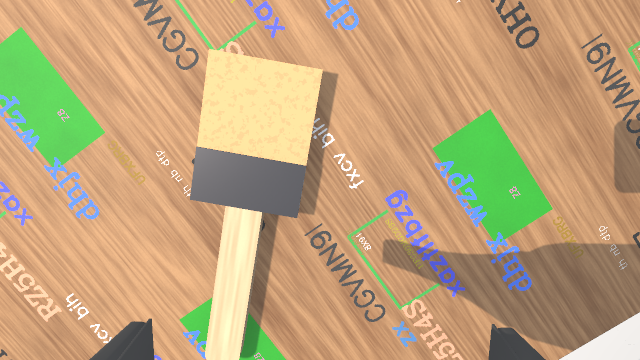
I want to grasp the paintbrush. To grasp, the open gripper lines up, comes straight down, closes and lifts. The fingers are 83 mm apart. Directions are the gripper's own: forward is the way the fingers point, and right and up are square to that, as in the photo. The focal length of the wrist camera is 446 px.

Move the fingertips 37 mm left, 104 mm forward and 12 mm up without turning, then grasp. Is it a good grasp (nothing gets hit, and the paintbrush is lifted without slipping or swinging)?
No.
